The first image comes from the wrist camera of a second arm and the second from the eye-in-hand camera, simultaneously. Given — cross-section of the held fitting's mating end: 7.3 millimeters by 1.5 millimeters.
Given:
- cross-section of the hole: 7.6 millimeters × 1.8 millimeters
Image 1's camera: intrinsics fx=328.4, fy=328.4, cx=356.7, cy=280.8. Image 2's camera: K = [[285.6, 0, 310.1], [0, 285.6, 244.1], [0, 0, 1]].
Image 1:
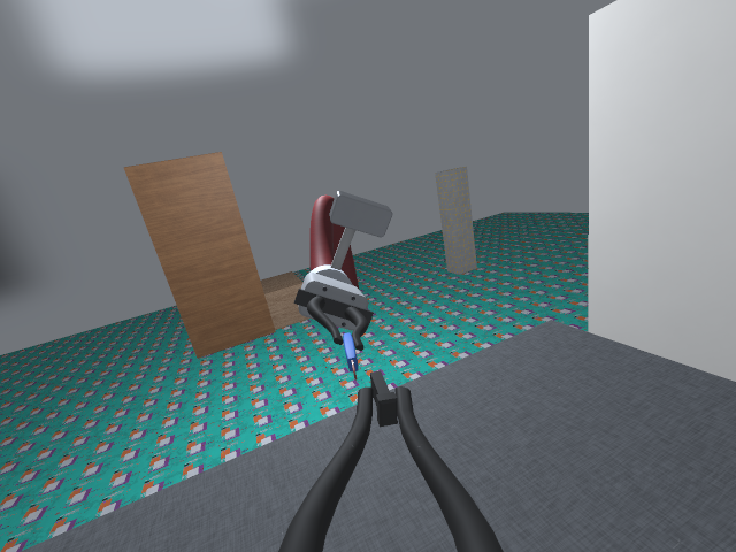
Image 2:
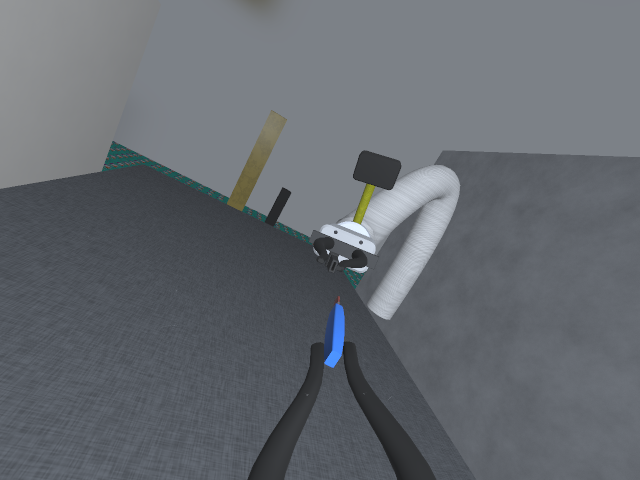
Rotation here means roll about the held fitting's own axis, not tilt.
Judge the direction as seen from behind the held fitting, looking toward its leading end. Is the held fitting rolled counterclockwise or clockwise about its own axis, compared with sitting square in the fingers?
clockwise
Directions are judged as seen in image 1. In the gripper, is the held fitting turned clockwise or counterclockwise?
counterclockwise
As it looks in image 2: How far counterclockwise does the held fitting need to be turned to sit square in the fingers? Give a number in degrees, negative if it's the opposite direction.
30
